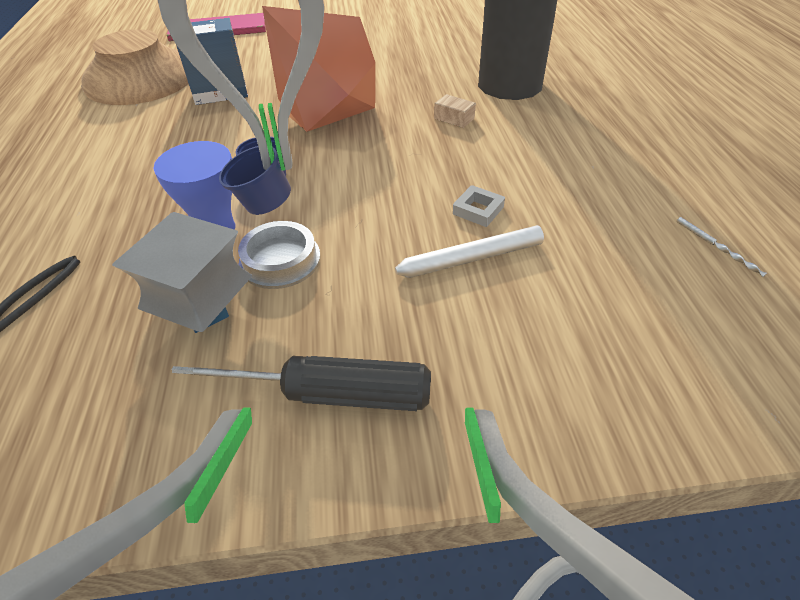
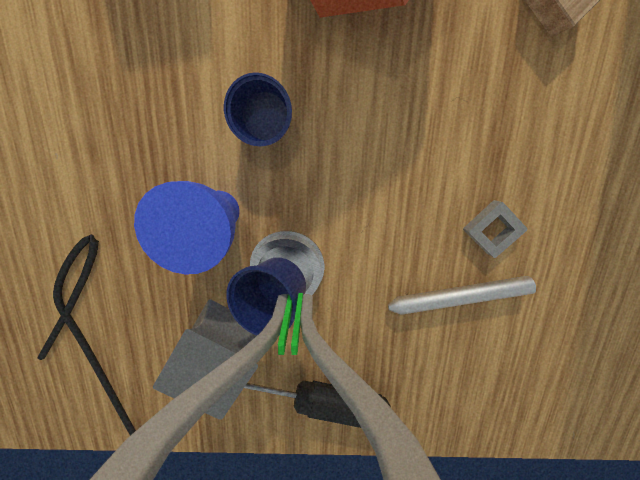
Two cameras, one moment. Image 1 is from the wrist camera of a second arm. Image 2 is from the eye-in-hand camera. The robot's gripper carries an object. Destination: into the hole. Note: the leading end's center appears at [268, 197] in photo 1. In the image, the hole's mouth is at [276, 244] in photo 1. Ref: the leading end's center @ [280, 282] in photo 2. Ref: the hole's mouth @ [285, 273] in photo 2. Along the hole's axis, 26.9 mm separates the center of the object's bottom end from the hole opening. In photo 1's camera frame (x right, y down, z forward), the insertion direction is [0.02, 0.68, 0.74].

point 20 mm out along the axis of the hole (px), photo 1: [269, 216]
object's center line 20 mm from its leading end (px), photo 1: [248, 167]
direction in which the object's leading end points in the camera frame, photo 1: [0.31, 0.61, 0.73]
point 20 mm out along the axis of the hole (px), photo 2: [281, 288]
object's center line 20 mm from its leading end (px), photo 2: [260, 302]
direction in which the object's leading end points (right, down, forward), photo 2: [0.29, -0.25, 0.92]
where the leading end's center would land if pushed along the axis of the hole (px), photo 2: [286, 262]
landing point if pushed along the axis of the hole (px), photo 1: [278, 236]

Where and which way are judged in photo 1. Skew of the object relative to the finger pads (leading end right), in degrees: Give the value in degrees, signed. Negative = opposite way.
17

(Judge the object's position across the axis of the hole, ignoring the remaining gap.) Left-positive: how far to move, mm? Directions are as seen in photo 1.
2.1 mm

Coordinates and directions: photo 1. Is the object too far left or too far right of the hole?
right

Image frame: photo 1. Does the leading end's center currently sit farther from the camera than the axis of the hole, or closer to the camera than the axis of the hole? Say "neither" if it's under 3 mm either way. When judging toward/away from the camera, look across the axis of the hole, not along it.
farther

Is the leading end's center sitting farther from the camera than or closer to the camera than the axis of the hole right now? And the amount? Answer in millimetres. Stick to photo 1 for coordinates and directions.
farther, 6.4 mm

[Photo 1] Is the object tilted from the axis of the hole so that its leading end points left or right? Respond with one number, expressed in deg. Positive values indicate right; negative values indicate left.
17
